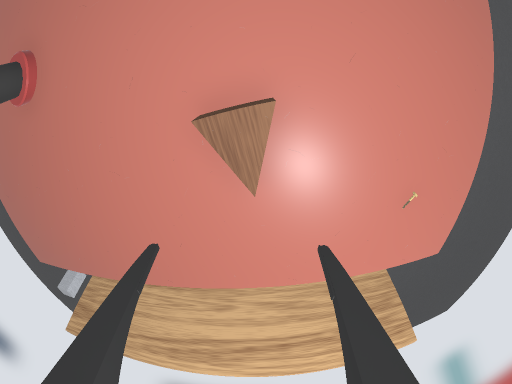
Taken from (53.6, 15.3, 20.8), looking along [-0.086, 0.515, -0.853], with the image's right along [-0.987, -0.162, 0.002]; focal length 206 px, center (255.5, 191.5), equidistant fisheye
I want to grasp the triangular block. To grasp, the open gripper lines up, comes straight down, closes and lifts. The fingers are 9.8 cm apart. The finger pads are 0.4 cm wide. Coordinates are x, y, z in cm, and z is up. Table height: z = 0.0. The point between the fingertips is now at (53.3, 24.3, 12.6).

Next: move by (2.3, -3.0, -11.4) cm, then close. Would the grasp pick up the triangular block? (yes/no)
yes
